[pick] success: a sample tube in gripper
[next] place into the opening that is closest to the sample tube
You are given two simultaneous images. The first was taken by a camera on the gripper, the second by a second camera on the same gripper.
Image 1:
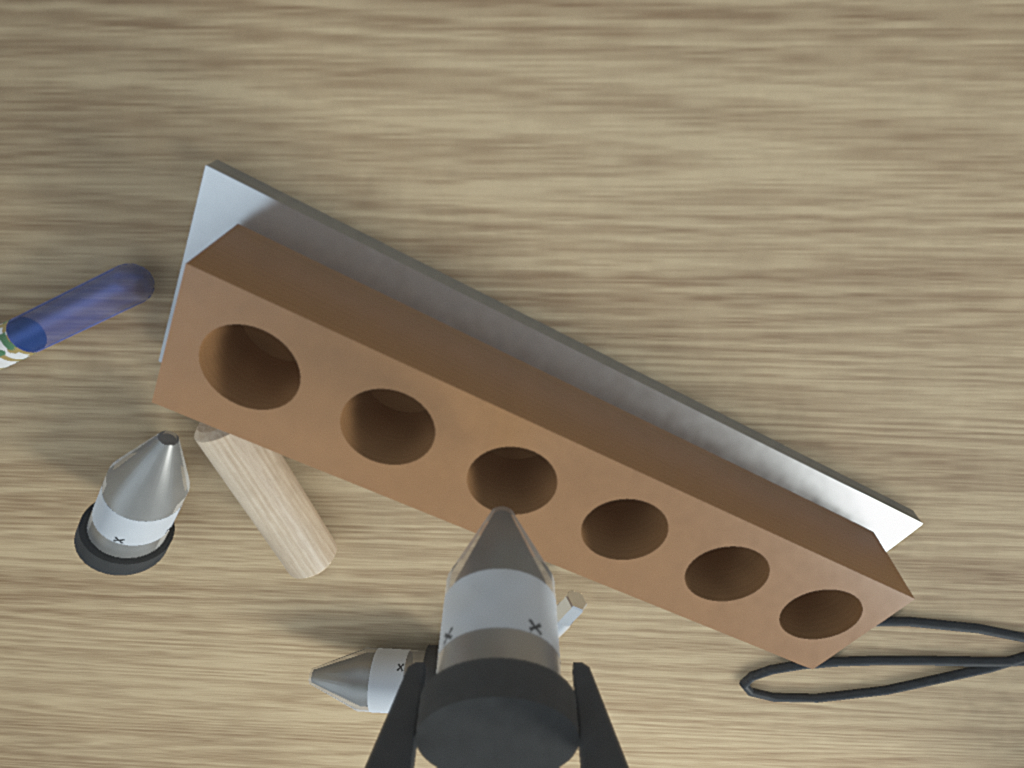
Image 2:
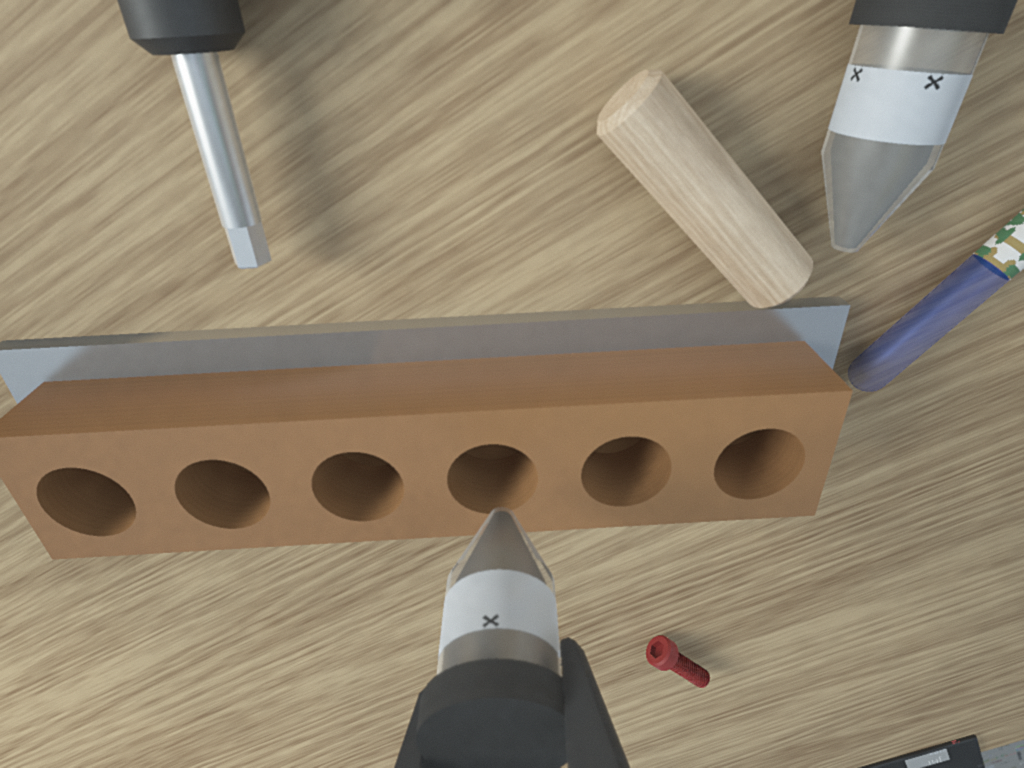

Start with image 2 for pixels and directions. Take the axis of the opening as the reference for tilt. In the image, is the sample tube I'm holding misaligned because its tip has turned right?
Yes

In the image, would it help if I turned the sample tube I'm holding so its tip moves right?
No

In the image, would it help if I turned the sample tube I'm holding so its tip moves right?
No

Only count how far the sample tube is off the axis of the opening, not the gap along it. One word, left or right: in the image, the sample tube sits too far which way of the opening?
right
